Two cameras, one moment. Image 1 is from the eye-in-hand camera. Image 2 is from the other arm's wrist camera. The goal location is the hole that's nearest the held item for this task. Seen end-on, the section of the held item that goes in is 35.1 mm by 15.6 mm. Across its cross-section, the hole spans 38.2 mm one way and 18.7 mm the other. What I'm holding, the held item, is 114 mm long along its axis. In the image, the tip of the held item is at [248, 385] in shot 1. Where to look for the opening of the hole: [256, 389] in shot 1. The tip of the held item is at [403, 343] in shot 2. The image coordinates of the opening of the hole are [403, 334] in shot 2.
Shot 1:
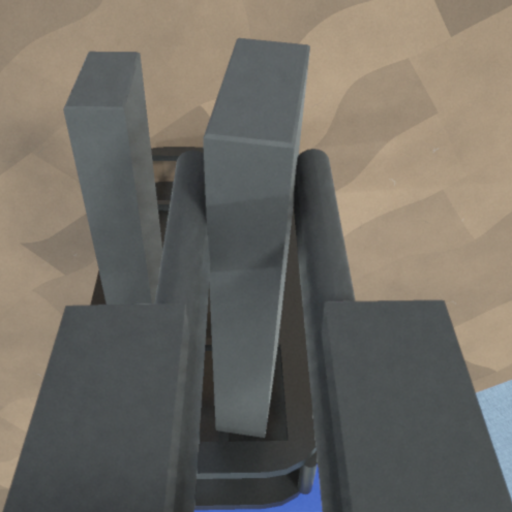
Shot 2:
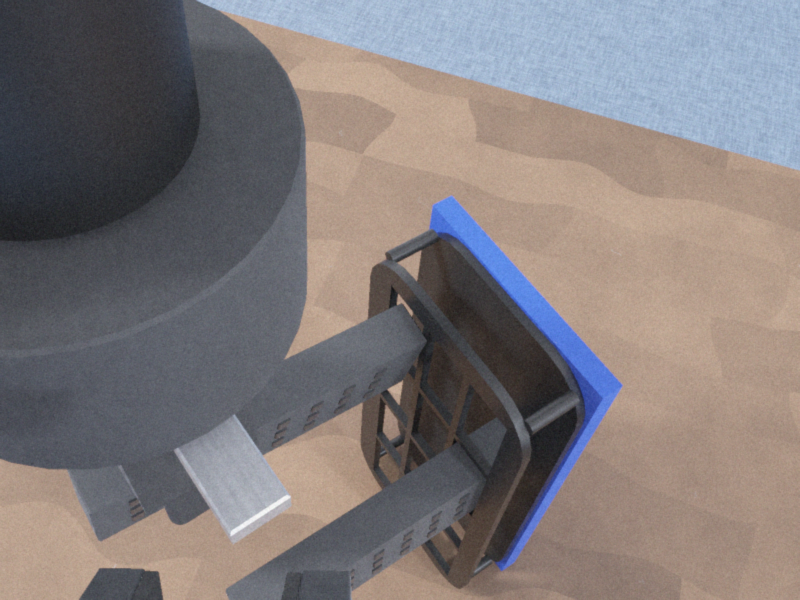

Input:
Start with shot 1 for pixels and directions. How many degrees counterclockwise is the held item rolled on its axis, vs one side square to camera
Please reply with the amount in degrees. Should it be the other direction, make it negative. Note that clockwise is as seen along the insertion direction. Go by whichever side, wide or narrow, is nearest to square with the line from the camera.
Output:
-6
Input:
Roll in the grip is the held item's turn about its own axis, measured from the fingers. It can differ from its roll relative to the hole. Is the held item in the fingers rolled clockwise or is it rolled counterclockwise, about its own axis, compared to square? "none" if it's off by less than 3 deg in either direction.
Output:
Clockwise
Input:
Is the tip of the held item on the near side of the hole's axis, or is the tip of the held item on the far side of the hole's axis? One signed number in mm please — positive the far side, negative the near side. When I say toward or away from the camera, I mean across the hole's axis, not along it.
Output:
0.0
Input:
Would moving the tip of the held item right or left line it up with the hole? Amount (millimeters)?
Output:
2.7 mm right
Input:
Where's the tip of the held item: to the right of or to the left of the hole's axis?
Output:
Left
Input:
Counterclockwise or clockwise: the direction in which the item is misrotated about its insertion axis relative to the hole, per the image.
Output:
clockwise
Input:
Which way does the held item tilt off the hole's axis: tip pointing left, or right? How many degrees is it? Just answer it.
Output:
0 deg
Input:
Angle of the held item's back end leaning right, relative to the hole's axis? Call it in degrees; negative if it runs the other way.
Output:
0
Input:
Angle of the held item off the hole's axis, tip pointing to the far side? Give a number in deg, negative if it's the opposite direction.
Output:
5
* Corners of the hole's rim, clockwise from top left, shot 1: [228, 344], [280, 344], [288, 440], [228, 441]
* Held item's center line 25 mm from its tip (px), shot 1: [250, 344]
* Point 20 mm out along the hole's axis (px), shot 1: [258, 352]
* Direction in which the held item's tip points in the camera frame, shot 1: [-0.03, 0.67, 0.74]
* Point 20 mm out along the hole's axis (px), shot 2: [355, 361]
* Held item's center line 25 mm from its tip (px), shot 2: [342, 374]
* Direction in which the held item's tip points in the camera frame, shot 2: [0.81, -0.39, 0.43]
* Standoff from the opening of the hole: 1.9 mm
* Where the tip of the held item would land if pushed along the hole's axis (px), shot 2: [407, 340]
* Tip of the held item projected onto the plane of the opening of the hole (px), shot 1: [248, 388]
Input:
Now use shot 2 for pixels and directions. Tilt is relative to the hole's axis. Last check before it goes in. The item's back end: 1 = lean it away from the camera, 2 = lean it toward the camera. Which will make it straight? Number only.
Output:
1
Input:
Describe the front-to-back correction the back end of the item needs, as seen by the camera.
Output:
Leaning away from the camera
